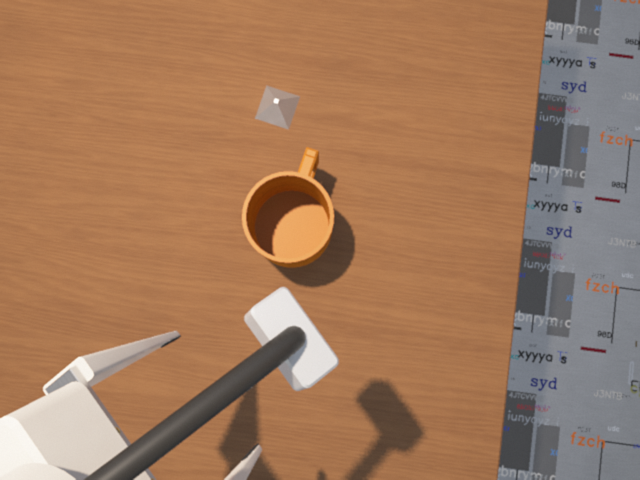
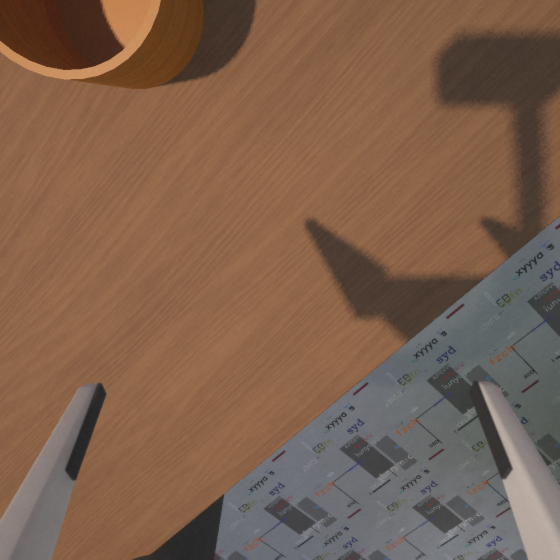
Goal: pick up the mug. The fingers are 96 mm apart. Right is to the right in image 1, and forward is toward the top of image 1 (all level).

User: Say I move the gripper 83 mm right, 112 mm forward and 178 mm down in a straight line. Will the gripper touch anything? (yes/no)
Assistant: yes
